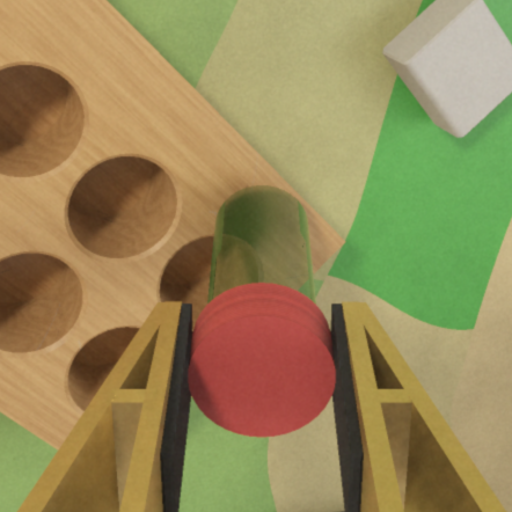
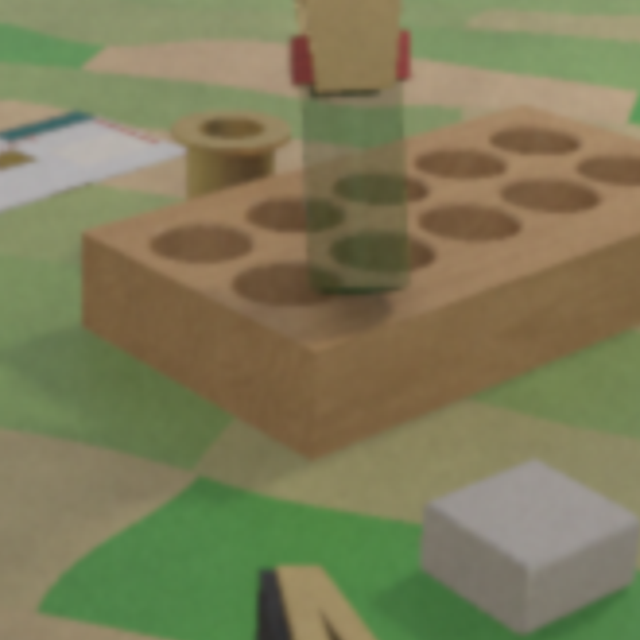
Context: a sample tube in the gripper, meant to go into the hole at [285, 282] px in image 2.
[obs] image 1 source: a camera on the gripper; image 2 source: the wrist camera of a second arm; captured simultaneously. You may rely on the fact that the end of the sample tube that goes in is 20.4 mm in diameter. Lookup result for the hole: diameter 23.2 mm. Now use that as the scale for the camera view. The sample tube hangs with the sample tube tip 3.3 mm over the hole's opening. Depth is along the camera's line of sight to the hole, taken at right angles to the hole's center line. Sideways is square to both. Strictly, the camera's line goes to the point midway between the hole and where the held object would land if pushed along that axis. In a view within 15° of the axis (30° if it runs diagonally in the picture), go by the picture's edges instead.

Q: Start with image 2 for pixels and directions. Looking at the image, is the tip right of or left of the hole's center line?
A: right
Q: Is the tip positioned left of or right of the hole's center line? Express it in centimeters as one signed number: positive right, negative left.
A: 1.51
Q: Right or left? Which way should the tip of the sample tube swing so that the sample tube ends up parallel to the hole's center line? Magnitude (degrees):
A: 4.8° left
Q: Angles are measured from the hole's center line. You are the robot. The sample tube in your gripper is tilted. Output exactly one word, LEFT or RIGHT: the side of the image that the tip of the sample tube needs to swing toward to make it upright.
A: LEFT
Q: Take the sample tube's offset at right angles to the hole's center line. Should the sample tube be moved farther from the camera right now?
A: Yes
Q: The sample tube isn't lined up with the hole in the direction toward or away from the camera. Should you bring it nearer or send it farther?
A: Farther
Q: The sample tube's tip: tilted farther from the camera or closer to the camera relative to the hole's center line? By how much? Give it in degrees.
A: 19.7° closer
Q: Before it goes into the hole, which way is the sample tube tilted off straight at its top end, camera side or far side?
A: Far side
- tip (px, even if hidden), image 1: x=261, y=224
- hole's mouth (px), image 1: x=211, y=285
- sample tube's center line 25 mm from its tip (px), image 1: x=261, y=287
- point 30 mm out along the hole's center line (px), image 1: x=256, y=356
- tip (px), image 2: x=359, y=290
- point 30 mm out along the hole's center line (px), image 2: x=290, y=148
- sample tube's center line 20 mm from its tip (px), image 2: x=355, y=192
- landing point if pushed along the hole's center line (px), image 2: x=358, y=305
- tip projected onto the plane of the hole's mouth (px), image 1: x=256, y=218
